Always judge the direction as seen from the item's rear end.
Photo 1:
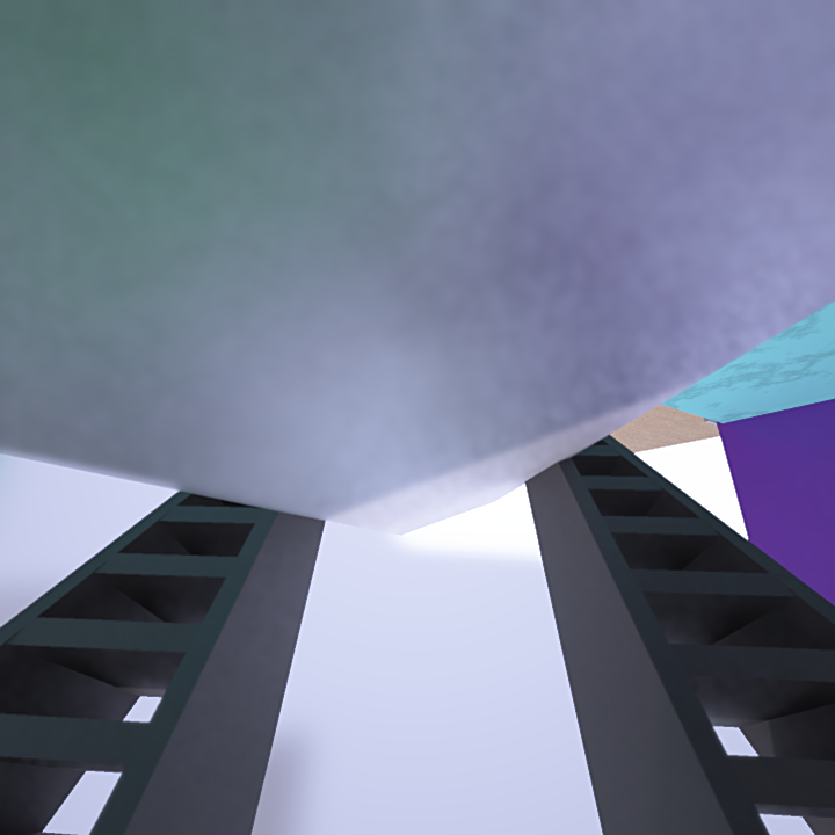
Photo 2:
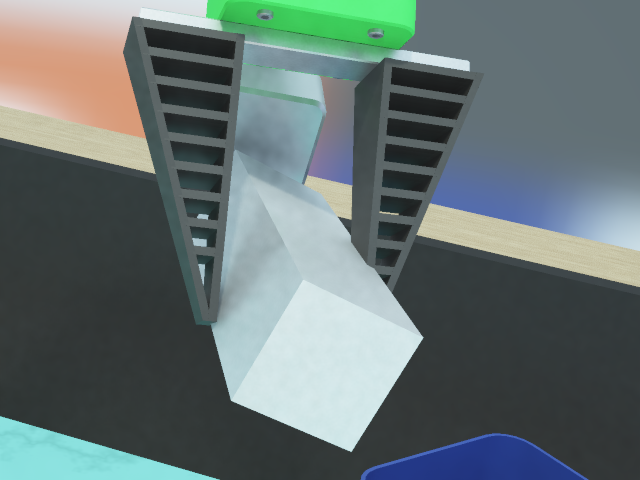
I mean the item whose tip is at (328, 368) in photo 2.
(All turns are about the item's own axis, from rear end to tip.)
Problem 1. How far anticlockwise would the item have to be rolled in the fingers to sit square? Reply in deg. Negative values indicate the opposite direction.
-20
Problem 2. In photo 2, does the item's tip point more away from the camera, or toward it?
toward
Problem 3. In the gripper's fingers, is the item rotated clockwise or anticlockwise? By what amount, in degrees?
20° anticlockwise
